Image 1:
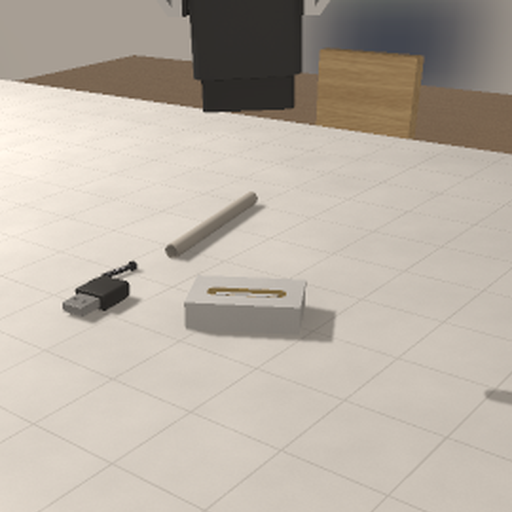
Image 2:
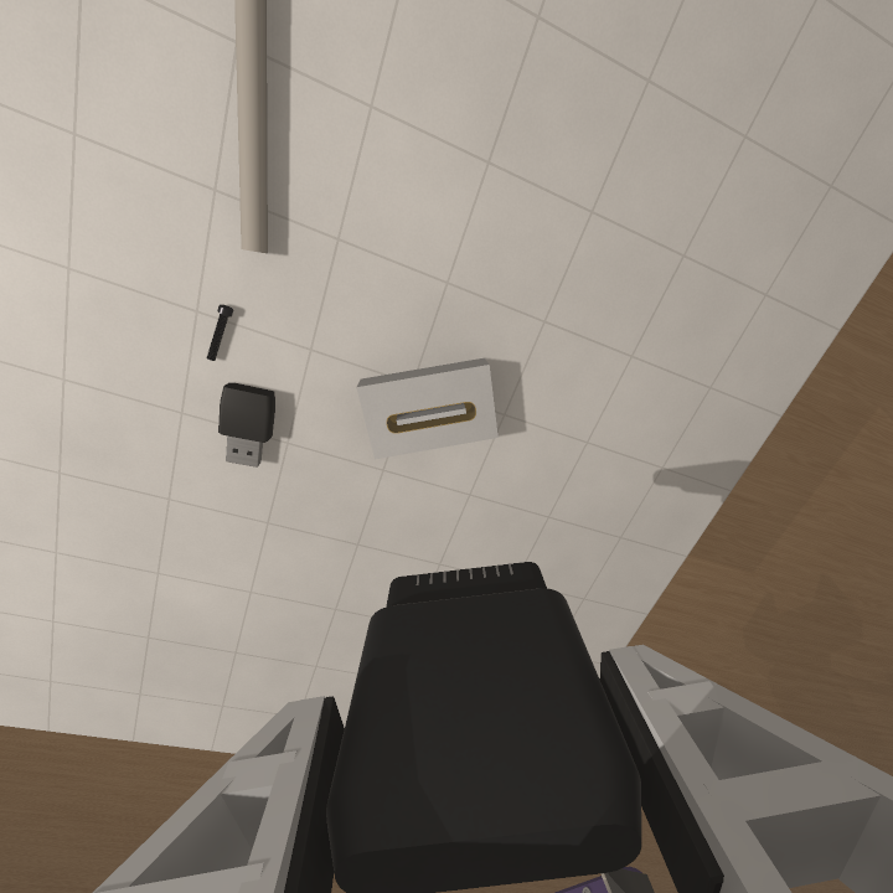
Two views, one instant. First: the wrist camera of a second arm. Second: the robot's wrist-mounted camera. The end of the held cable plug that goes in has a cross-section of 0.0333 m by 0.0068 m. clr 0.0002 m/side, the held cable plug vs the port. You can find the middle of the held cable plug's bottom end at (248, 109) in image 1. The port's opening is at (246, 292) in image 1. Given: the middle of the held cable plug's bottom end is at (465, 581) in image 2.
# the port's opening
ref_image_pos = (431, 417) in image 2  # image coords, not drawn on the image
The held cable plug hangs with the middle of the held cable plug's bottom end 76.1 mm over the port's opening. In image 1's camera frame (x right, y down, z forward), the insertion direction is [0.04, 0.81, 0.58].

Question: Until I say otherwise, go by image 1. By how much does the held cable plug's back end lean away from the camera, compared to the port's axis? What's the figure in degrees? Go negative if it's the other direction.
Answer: 5.3
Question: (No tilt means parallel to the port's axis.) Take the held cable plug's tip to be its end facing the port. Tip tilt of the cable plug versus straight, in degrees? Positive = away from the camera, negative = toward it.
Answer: -5.3°
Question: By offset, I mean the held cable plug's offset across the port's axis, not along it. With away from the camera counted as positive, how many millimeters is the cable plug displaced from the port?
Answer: -12.6 mm
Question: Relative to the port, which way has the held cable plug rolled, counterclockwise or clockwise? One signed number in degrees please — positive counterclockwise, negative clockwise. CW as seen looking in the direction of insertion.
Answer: -2.5
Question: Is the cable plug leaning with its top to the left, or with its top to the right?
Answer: Top to the left
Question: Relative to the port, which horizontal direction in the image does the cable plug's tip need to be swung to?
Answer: Left
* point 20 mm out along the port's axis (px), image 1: (246, 247)
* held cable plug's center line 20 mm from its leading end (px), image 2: (471, 653)
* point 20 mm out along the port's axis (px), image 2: (433, 437)
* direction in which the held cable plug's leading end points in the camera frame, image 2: [-0.03, -0.31, 0.95]
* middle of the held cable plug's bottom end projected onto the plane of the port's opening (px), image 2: (443, 446)
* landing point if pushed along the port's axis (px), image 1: (248, 304)
